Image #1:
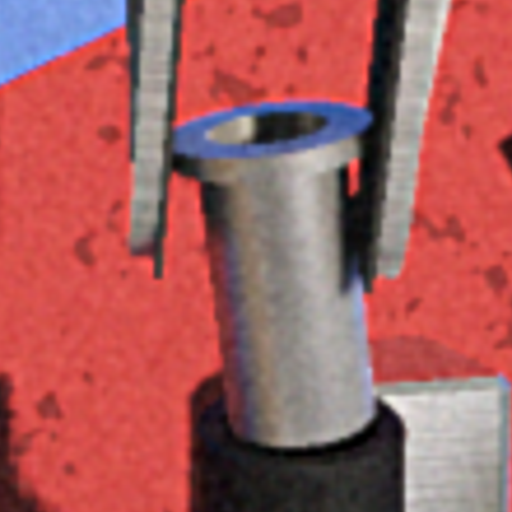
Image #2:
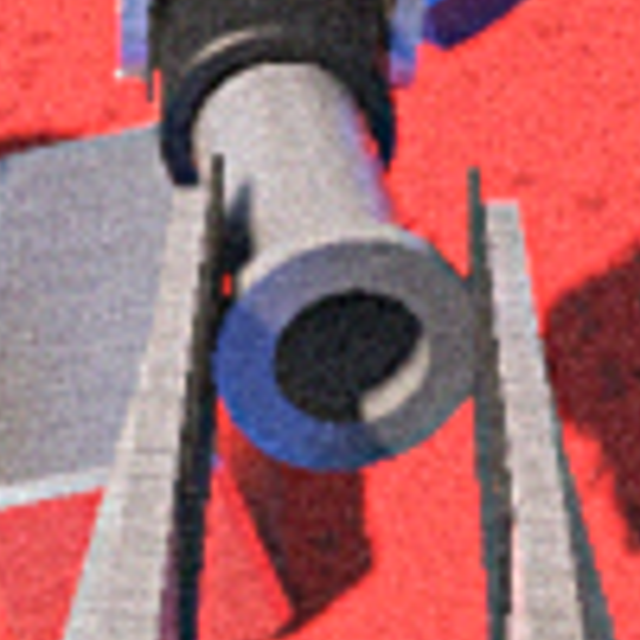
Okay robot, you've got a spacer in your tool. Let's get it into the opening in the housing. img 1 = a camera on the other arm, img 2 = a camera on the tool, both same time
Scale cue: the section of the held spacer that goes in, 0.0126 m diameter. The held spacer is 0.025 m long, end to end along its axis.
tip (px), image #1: (301, 413)
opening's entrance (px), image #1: (301, 420)
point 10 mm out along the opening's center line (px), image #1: (301, 310)
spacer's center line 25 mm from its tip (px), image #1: (267, 132)
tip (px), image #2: (279, 139)
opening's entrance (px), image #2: (279, 136)
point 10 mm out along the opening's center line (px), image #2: (288, 214)
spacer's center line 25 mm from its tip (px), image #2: (349, 353)
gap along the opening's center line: 0.8 mm
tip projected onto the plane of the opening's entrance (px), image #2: (279, 132)
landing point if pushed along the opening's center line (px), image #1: (301, 422)

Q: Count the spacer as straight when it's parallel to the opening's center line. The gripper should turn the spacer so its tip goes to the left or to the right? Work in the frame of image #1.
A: So the tip goes to the left.
